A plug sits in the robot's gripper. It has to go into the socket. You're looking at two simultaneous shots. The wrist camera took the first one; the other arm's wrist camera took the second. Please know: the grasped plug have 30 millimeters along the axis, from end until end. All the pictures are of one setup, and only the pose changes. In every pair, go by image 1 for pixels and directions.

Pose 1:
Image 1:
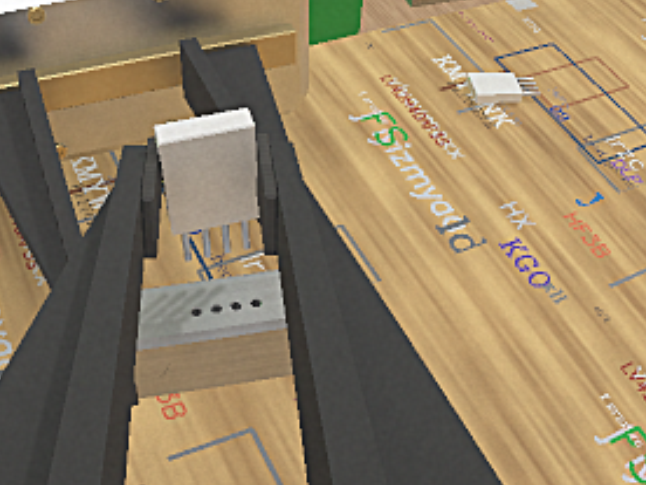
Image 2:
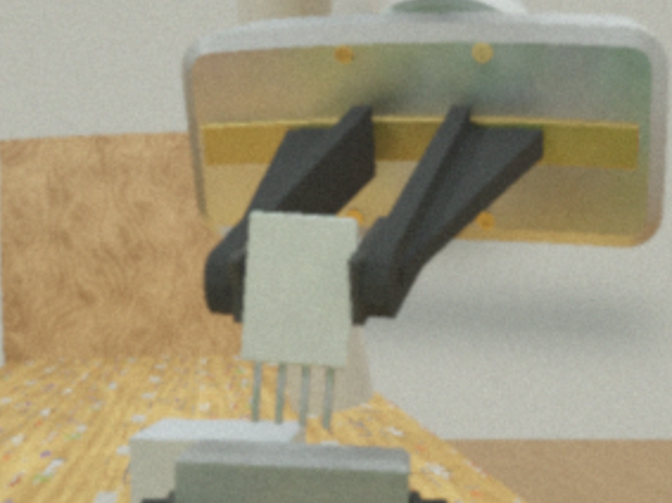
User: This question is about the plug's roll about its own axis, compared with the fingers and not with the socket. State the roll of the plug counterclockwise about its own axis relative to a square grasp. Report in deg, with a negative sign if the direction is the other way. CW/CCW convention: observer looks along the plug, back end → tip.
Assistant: 11

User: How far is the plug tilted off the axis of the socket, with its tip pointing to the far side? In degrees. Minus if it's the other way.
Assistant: 2
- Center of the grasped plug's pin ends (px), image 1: (217, 252)
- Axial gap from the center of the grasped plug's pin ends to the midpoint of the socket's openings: 5.0 mm

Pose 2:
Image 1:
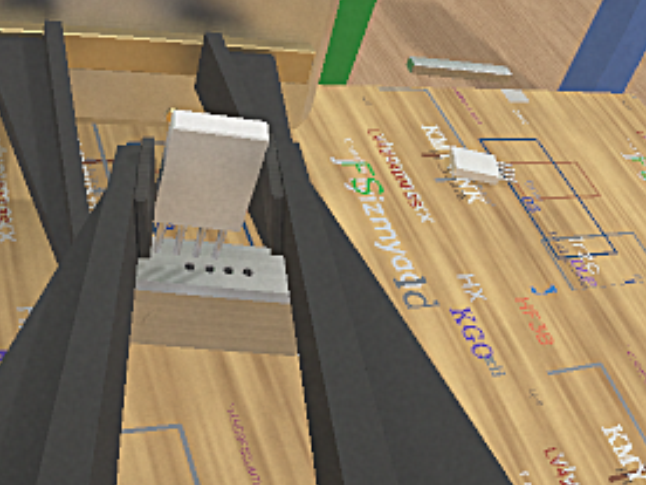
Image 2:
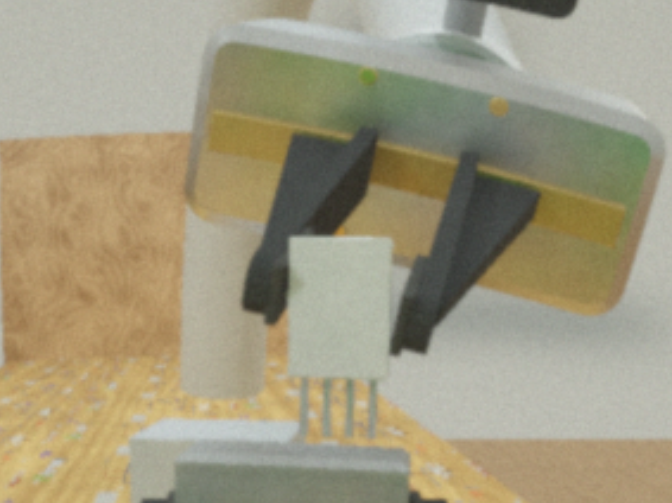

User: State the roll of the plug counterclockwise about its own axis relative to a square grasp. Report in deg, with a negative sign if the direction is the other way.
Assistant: 1

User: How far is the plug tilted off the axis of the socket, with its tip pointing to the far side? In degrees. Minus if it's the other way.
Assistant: 2
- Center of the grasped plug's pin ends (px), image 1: (185, 253)
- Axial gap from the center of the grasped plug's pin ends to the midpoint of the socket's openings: 2.2 mm

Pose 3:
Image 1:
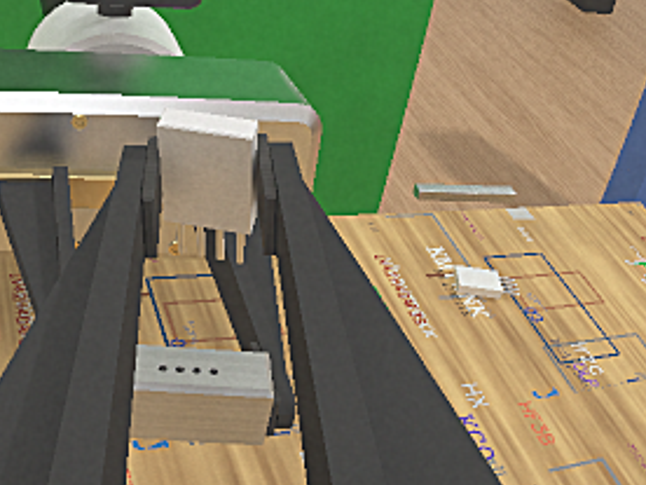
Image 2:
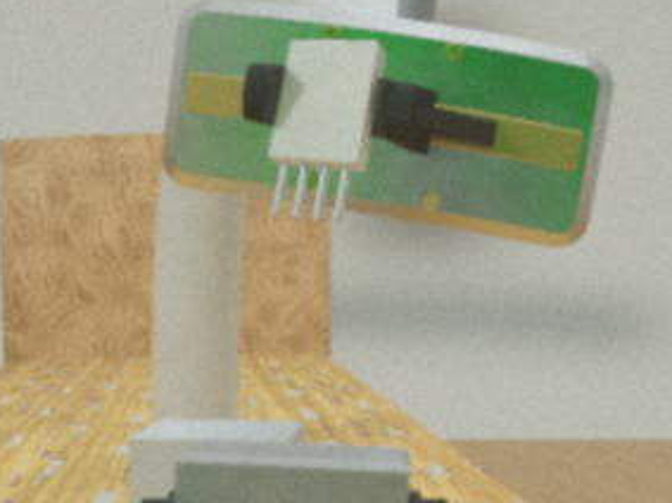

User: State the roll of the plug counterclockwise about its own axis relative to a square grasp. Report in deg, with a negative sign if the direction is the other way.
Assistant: -15

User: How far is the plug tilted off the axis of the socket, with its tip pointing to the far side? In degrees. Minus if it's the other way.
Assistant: 11
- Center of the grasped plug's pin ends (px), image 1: (210, 255)
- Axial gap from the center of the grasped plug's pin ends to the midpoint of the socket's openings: 35.7 mm
